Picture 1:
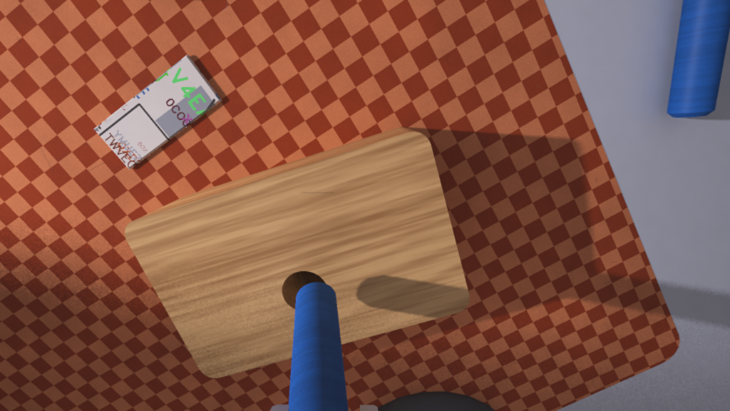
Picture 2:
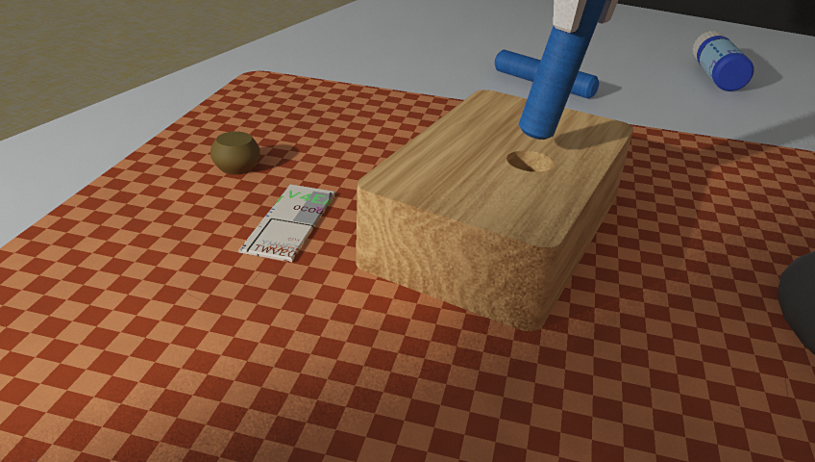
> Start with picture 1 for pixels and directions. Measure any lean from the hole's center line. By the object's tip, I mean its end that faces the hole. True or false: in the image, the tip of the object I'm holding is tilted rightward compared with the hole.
False

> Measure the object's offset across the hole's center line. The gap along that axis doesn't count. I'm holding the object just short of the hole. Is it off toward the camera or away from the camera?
It's off toward the camera.

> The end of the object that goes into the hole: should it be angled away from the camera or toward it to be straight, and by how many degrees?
Away from the camera, 4°

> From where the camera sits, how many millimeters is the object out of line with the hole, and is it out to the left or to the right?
4.6 mm, to the right

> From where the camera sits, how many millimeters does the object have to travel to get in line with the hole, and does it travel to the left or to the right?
4.6 mm, to the left

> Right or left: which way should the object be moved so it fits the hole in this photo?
left
